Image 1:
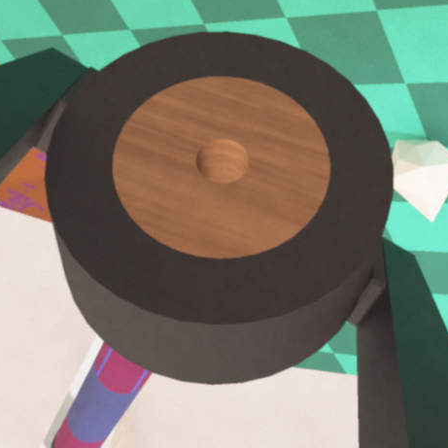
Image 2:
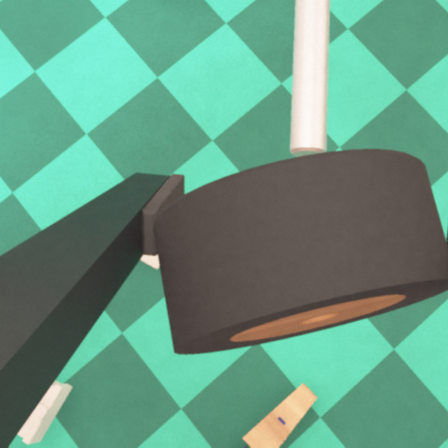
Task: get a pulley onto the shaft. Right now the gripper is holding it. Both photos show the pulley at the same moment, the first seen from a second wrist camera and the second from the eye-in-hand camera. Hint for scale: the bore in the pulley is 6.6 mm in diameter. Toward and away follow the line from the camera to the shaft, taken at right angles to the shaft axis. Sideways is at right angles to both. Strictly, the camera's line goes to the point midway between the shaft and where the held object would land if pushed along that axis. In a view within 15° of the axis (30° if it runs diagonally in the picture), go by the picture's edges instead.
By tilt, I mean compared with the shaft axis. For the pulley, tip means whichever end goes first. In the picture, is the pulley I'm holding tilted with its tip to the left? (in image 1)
No
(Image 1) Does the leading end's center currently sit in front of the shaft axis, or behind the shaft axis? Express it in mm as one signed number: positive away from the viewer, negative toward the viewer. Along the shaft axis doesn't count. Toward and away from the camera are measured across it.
-8.0
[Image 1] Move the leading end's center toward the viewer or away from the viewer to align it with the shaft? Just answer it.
Away
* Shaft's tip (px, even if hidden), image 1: (214, 213)
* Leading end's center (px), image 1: (219, 236)
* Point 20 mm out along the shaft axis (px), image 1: (252, 150)
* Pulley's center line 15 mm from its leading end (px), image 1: (221, 178)
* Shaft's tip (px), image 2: (308, 154)
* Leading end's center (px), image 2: (292, 197)
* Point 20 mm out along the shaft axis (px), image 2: (304, 273)
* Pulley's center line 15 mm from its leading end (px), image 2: (313, 291)
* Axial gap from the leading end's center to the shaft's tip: 9.1 mm
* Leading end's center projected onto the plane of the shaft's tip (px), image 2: (294, 141)
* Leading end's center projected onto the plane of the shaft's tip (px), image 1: (202, 262)
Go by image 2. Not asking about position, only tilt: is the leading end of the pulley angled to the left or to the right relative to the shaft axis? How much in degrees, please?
Left, 14°
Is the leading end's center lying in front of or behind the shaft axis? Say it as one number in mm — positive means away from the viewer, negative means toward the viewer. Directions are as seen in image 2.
-8.0
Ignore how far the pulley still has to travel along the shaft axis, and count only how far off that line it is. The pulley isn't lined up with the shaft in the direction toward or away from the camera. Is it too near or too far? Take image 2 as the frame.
Too near
